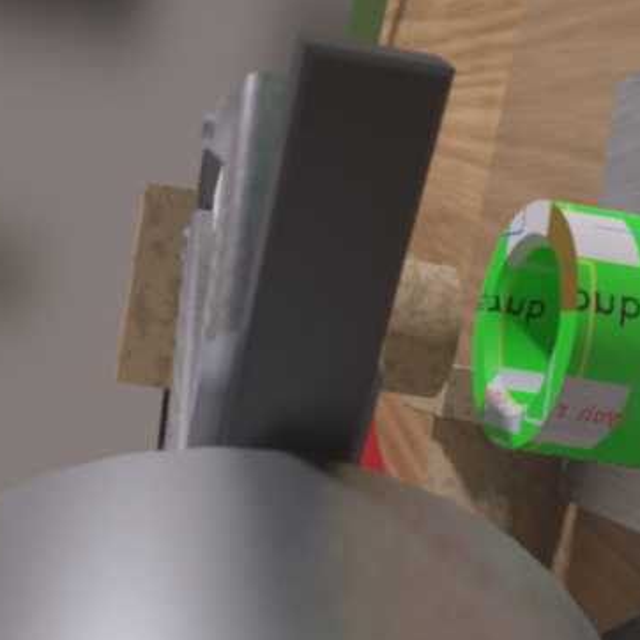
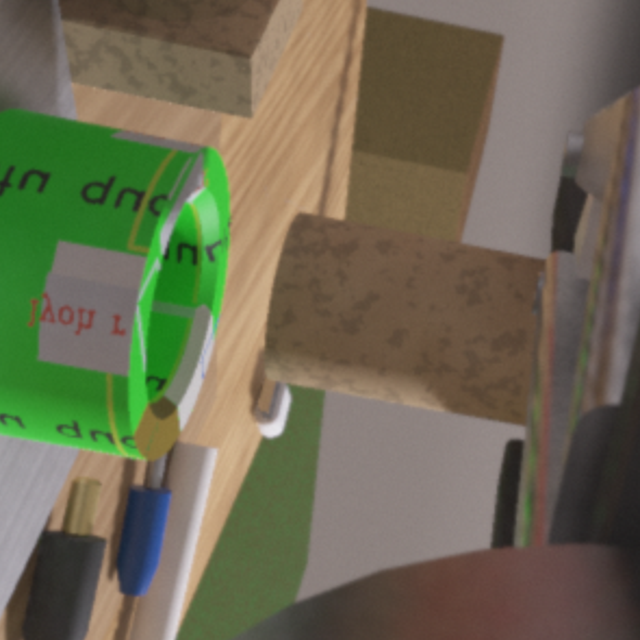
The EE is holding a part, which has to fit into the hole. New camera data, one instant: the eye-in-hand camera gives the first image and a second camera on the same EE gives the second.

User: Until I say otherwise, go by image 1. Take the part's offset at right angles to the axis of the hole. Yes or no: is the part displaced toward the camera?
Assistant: No
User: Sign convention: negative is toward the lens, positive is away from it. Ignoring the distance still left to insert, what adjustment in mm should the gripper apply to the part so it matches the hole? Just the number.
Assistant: -1.7
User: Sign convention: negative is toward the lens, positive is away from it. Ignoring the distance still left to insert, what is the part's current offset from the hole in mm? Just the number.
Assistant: 1.7
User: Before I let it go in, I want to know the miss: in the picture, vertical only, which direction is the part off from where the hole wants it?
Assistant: Down
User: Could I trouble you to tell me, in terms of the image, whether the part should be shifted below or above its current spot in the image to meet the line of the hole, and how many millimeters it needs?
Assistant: Above, 3.8 mm
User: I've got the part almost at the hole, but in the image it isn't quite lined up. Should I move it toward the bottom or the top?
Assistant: top
